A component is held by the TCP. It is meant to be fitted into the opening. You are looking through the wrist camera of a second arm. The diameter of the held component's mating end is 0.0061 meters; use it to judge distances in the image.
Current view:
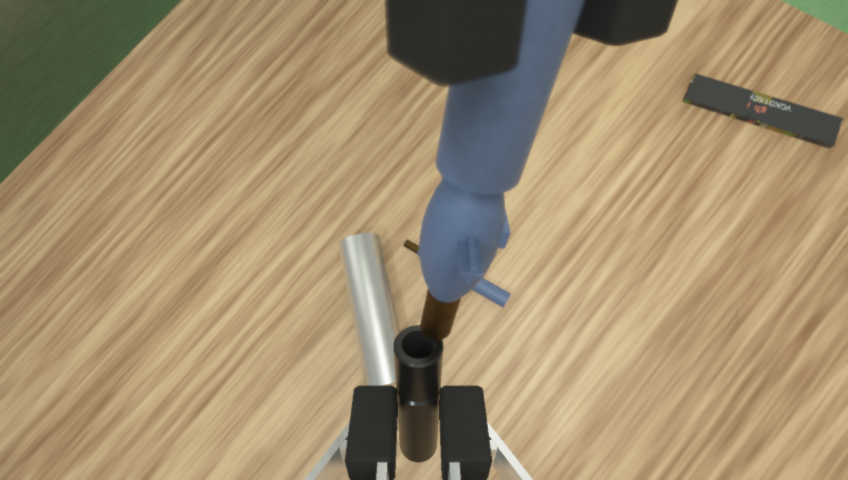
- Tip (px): (435, 327)
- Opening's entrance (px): (418, 344)
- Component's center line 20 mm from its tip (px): (454, 257)
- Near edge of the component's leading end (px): (435, 340)
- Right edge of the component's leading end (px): (450, 328)
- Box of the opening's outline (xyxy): [401, 330, 435, 358]
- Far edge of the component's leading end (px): (435, 314)
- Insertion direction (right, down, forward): [0.00, 0.77, 0.64]
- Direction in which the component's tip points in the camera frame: [-0.12, 0.71, 0.69]
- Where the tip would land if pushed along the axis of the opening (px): (435, 332)
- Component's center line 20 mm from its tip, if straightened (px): (438, 250)
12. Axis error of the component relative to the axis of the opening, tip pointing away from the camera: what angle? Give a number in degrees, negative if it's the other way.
4
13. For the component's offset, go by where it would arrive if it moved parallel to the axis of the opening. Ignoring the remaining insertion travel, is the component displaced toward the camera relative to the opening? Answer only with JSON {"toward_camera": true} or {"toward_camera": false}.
{"toward_camera": false}
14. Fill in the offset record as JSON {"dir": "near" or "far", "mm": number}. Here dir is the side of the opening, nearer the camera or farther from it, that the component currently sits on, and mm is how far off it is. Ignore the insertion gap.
{"dir": "far", "mm": 2.7}
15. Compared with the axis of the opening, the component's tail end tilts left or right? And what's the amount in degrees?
Right, 7°
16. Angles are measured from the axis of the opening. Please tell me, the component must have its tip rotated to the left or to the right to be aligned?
To the right.
